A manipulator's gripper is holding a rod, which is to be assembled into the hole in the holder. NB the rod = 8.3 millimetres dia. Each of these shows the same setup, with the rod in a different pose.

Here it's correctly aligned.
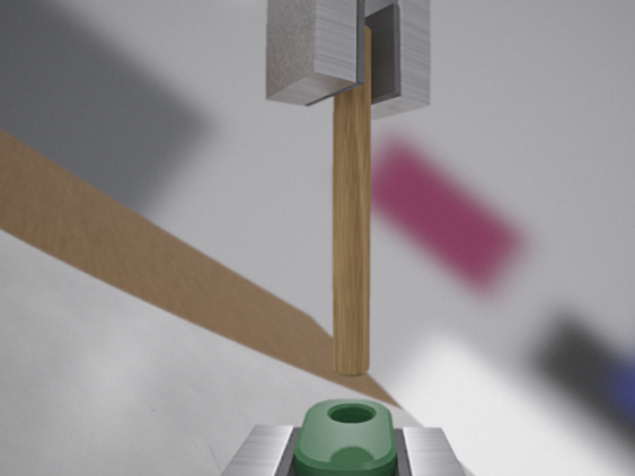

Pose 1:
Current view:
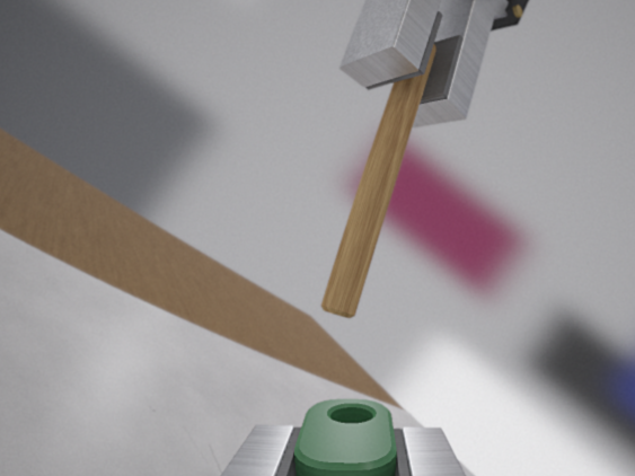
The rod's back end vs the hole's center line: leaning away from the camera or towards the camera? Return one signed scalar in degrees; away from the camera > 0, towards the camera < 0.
14
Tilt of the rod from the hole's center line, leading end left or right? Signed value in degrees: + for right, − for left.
-17

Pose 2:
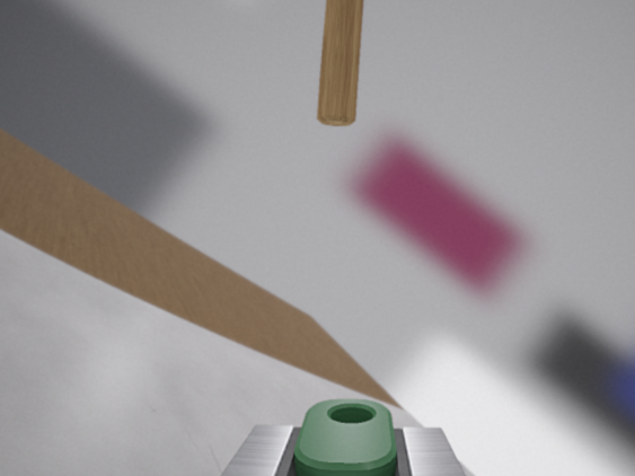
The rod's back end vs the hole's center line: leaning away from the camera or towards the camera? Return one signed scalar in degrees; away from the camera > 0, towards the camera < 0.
-4
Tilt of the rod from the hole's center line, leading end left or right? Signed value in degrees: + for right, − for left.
-3
